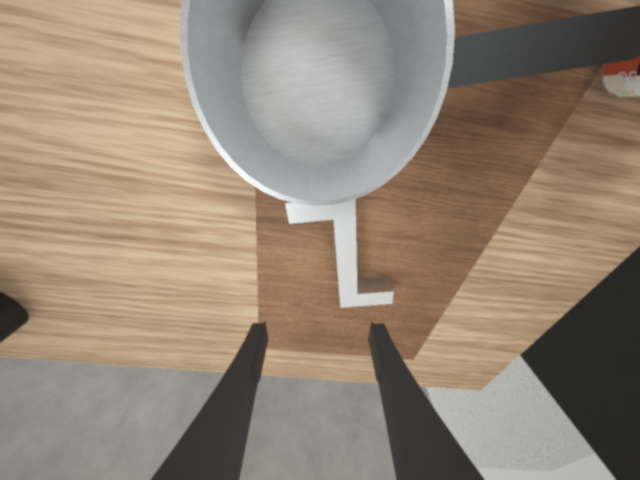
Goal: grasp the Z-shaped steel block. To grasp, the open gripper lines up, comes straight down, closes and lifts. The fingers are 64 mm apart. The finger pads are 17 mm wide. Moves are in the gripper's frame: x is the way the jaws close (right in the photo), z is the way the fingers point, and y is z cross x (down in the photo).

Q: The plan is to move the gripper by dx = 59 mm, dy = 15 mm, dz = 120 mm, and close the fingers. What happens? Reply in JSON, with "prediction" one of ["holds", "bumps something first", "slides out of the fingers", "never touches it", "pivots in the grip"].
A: {"prediction": "bumps something first"}

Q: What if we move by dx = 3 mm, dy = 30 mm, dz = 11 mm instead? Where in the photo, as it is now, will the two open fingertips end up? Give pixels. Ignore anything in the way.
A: [279, 342] and [365, 342]

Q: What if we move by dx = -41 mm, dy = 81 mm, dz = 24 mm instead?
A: [237, 363] and [308, 363]
